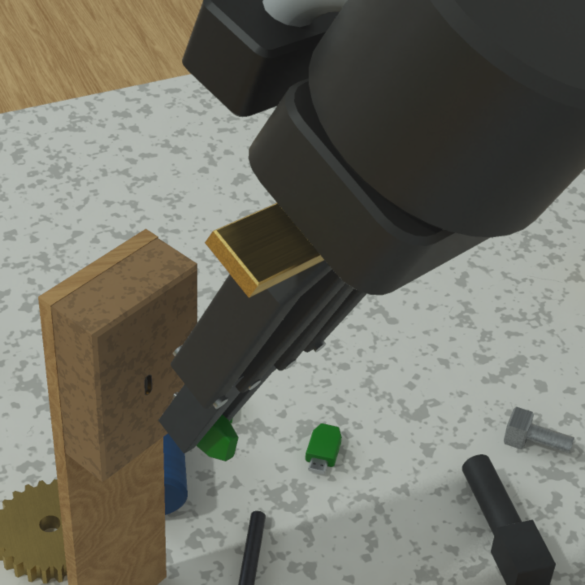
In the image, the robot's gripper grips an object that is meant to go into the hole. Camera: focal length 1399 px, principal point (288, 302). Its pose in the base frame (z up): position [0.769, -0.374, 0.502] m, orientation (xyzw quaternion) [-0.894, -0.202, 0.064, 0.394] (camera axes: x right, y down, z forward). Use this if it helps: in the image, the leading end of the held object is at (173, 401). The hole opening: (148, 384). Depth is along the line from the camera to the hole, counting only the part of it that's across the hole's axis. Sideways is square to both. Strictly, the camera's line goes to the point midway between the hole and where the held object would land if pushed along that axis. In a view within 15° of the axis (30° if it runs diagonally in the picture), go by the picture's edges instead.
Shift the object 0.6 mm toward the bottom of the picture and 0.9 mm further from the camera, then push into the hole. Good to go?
Not yet. Swing the object's back end 3° toward the top of the picture, pivoting on its leading end. Twist it 11° anticlockwise, as seen from its back end. Then make that move, and slide it straight in.
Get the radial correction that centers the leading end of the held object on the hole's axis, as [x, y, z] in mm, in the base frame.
[0.0, 0.0, -1.1]
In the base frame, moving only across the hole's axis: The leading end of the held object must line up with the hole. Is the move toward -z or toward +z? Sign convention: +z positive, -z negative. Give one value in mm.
-1.1
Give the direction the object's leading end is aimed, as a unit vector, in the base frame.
[-0.94, 0.34, 0.03]
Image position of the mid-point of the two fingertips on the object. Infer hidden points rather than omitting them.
(189, 426)
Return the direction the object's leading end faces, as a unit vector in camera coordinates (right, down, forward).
[-0.71, -0.52, 0.47]
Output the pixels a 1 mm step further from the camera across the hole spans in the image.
1.5
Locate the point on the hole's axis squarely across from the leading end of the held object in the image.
(173, 403)
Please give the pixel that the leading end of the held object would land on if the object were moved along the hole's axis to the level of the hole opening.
(148, 382)
